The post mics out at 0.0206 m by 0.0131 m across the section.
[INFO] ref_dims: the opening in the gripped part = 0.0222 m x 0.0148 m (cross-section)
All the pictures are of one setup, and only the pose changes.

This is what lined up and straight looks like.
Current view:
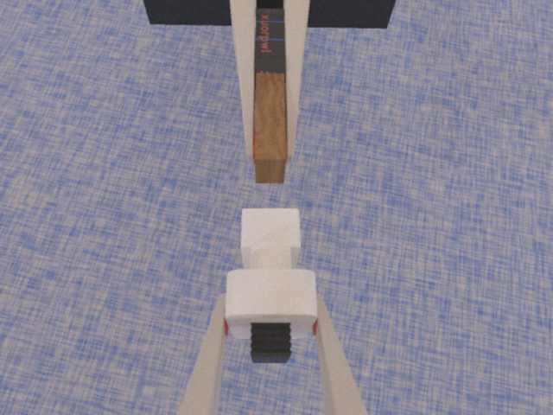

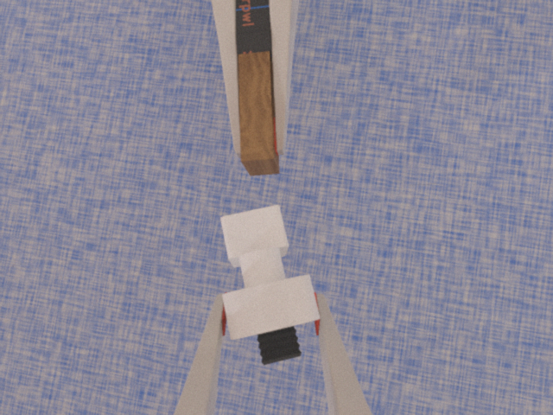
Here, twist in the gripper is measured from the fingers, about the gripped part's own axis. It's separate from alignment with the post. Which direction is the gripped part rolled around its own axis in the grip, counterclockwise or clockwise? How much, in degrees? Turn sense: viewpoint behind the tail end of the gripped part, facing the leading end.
0°
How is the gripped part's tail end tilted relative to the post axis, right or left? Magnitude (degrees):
Right, 11°
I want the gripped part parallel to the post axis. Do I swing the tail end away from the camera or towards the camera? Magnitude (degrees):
Away, 2°
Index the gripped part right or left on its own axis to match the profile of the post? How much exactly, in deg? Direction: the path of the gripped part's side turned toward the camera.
Left, 9°
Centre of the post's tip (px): [261, 167]

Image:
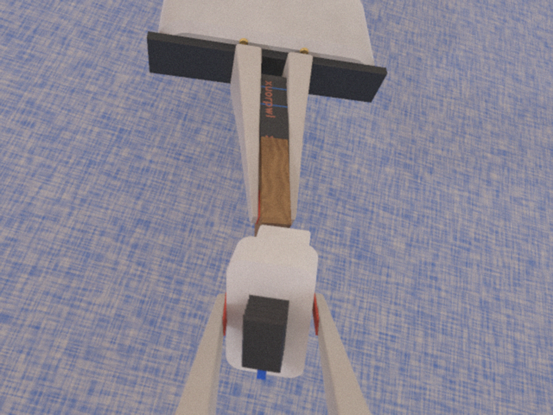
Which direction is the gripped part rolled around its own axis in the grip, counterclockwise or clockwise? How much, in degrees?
Clockwise, 3°
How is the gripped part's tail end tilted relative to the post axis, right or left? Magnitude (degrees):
Left, 9°
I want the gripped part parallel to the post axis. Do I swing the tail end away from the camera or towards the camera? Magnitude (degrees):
Away, 32°
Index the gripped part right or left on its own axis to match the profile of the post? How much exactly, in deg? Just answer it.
Right, 10°
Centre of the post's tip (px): [272, 233]

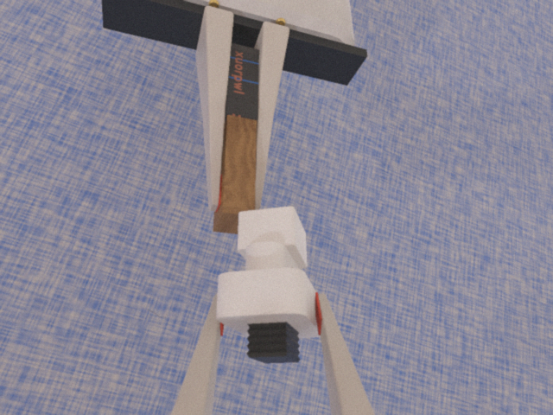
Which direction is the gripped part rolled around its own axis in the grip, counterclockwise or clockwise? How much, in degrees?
Counterclockwise, 15°
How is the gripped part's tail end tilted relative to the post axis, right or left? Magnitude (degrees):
0°
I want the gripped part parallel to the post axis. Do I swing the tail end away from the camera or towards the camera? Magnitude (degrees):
0°
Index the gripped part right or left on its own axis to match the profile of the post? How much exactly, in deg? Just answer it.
Right, 31°
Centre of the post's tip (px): [233, 224]

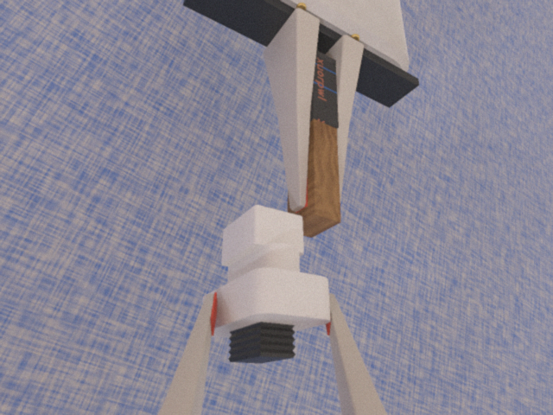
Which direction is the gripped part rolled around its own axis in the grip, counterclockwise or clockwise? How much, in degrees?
Clockwise, 30°
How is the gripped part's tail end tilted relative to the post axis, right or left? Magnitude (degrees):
Right, 2°
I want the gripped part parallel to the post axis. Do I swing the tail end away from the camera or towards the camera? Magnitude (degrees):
Towards, 1°
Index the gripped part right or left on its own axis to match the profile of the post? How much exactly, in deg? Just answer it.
0°
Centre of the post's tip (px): [313, 227]

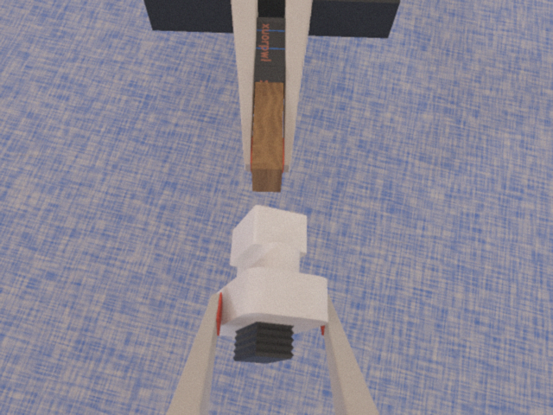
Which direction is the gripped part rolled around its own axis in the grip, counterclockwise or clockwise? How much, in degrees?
Clockwise, 21°
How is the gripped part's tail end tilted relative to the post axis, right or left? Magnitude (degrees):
Left, 1°
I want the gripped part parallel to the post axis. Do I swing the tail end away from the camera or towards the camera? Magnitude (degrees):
0°
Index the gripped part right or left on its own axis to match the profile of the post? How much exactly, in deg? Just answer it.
Left, 21°
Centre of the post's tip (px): [266, 181]
